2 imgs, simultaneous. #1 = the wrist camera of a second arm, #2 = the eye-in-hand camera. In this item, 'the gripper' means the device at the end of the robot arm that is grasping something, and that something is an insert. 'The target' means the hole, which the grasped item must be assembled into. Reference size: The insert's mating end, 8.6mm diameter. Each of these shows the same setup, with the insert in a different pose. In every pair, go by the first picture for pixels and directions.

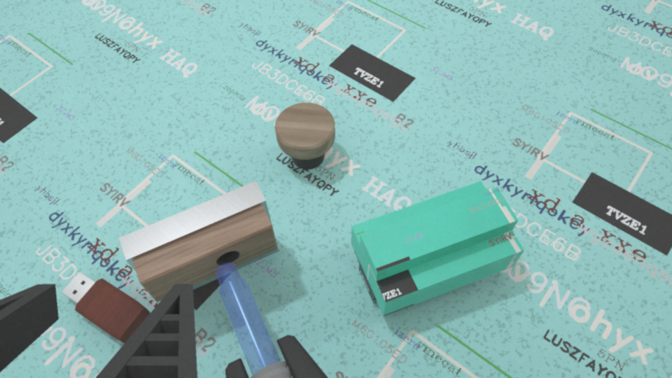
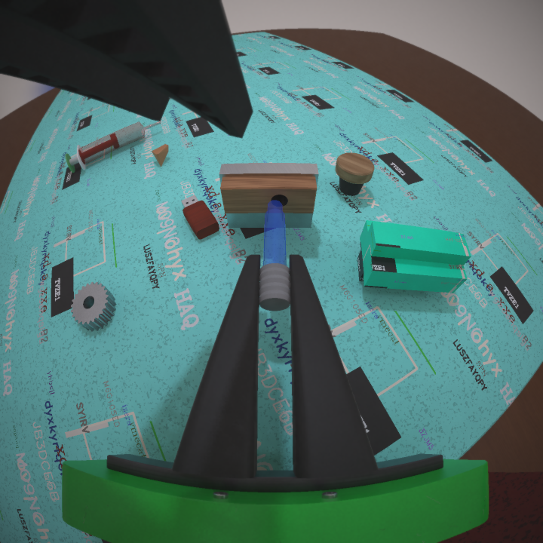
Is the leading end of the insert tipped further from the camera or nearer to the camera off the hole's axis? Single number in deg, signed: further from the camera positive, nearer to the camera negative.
0
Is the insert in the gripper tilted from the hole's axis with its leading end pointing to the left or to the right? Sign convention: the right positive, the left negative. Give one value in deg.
0
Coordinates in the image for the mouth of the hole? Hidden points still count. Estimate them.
(228, 258)
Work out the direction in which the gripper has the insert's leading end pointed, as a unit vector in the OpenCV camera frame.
[-0.44, -0.76, 0.48]
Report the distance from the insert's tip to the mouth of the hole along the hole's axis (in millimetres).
4

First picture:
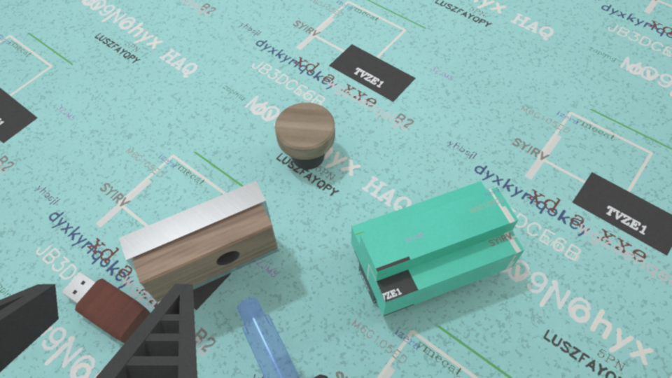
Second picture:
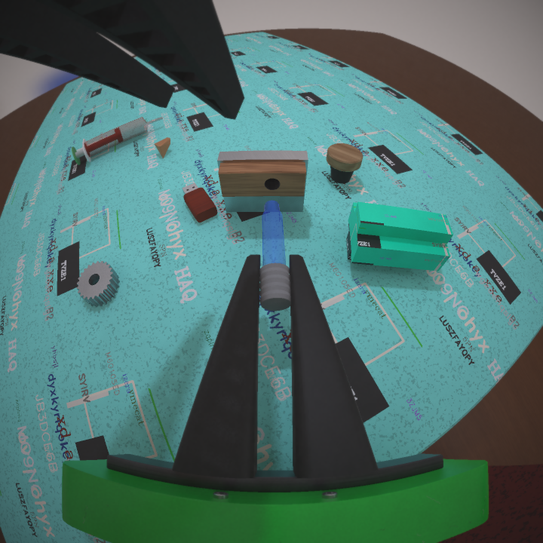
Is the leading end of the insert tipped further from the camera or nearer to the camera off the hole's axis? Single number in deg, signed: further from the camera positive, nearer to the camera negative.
0
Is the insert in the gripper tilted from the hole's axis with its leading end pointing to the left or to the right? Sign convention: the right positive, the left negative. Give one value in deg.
-2
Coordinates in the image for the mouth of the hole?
(228, 258)
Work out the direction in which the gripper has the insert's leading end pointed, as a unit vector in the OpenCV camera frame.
[-0.47, -0.74, 0.48]
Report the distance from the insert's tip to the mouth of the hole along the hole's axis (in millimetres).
23
